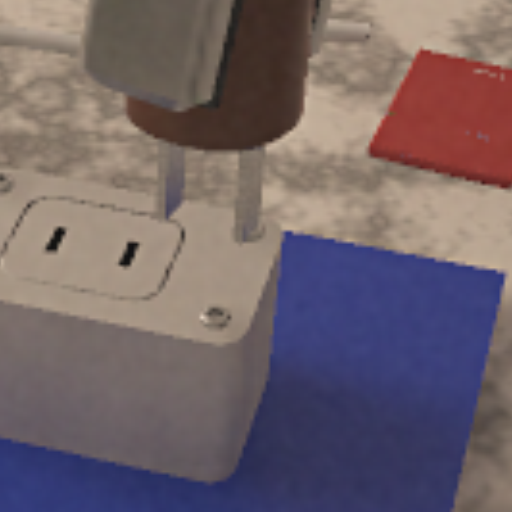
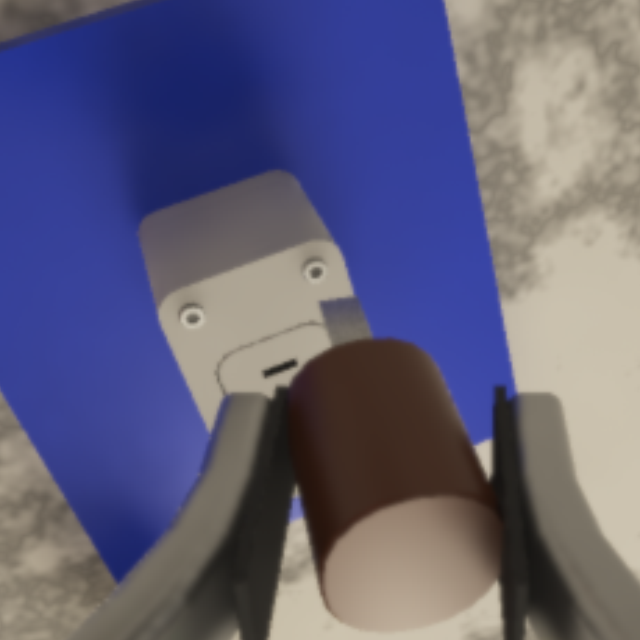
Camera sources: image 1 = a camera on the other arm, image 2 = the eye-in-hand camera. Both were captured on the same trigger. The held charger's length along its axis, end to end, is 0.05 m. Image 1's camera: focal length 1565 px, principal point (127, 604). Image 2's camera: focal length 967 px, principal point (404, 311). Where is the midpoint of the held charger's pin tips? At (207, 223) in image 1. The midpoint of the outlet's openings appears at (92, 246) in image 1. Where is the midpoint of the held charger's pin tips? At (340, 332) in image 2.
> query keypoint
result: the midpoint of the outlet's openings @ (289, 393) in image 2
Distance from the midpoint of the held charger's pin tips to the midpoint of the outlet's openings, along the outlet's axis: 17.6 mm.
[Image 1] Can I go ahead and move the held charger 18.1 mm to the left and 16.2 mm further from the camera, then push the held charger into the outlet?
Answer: Not yet. Swing the held charger's tail end 6.1 degrees nearer to the camera, pivoting on its tip. Roll it 10.6 degrees anticlockwise, as seen from its tail end. Then make that move, and push it straight in.
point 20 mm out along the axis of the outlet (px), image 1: (90, 143)
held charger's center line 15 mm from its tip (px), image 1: (212, 132)
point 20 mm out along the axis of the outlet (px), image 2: (316, 459)
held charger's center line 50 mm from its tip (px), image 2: (416, 567)
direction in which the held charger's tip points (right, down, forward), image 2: [-0.24, -0.56, 0.79]
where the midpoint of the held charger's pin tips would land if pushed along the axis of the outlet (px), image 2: (312, 281)
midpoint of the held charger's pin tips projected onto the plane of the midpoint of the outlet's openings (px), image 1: (202, 313)
